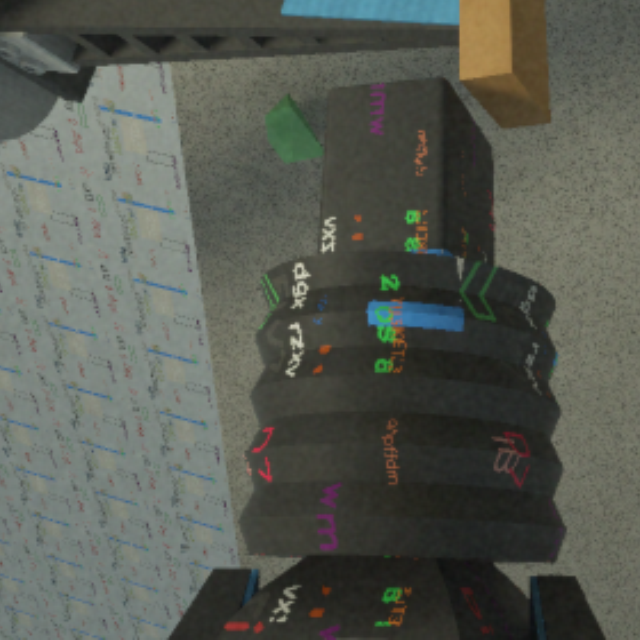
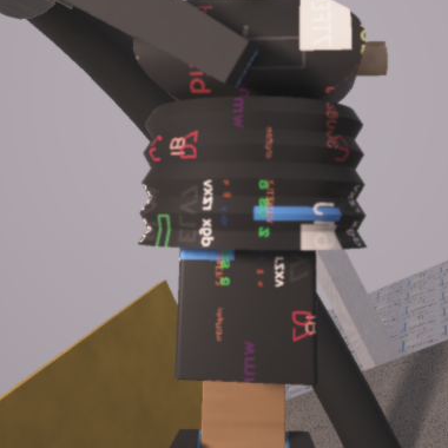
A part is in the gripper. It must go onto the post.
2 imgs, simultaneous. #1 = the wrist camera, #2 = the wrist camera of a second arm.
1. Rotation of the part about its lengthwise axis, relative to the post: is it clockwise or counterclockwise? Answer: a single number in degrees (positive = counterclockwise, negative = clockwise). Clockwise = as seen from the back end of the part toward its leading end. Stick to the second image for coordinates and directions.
-5.2
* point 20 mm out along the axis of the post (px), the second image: (246, 262)
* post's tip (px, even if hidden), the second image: (245, 354)

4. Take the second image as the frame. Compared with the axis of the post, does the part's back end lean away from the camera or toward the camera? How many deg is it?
0.0°
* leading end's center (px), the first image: (415, 120)
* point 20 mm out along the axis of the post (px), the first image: (511, 253)
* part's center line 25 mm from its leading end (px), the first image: (411, 305)
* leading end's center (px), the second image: (249, 371)
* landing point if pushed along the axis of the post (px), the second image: (249, 371)
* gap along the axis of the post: 0 mm

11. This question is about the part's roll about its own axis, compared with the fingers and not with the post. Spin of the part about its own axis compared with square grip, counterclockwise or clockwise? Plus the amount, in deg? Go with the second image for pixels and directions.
15.9° counterclockwise
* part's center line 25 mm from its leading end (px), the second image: (251, 242)
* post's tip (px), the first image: (507, 102)
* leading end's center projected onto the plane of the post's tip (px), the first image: (415, 119)
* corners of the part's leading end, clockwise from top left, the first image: (325, 87), (446, 74), (494, 148), (389, 157)

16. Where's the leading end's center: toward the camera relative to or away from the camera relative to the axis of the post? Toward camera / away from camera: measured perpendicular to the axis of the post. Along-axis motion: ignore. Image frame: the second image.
toward

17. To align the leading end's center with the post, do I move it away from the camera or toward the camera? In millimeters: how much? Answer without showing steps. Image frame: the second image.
14 mm away
